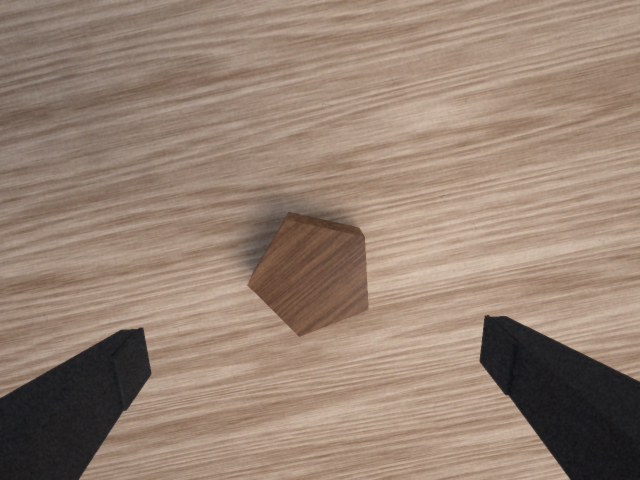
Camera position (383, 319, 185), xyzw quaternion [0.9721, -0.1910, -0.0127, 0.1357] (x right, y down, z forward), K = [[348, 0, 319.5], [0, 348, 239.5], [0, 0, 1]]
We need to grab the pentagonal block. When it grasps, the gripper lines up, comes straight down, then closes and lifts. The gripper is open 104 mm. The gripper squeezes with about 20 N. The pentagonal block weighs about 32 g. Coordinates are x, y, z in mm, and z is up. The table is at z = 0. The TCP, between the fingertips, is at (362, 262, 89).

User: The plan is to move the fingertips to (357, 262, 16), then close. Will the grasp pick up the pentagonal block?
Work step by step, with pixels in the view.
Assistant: Open fingertips: (203, 271) and (406, 265)
Their height above the table: 16 mm
Way in: clear.
The fingers overlap it by 3 mm from their tips.
Width at the pads: 60 mm
Once gripped, the pads press on it head-on.
Weight: about 32 g
Center of mass: (313, 272), 5 mm horizontally from the middle of where it's gripped
The pads can hold that.
Answer: Yes.

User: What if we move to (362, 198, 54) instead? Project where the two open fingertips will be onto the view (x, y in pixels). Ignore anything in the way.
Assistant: (253, 420) and (480, 411)

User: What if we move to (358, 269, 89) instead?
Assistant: (125, 334) and (464, 322)
